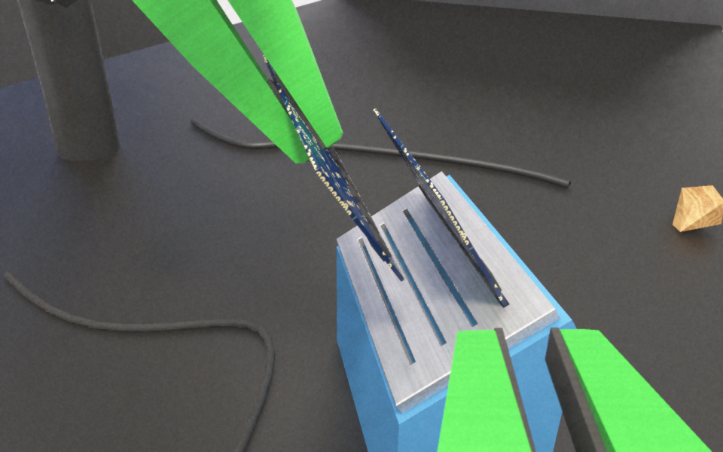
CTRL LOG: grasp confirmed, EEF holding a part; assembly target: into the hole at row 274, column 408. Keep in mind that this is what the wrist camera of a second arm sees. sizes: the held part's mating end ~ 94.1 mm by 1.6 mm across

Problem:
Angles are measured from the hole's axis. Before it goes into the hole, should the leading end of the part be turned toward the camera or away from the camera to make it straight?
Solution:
toward
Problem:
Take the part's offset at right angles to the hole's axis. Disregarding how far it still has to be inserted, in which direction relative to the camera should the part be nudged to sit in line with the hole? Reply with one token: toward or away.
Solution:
toward
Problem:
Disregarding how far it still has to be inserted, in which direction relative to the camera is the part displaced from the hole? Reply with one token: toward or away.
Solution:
away
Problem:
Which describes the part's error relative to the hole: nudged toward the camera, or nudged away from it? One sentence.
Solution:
It's nudged away from the camera.
